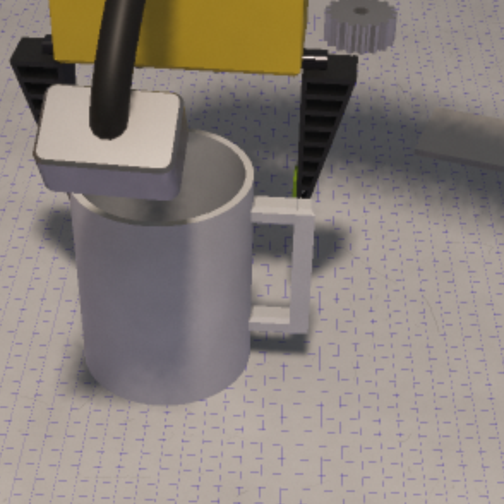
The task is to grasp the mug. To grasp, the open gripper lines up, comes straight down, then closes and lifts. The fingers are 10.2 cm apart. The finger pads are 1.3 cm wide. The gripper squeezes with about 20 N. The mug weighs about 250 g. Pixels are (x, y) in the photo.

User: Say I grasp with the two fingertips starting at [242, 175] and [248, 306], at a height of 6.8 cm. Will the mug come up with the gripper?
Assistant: Yes
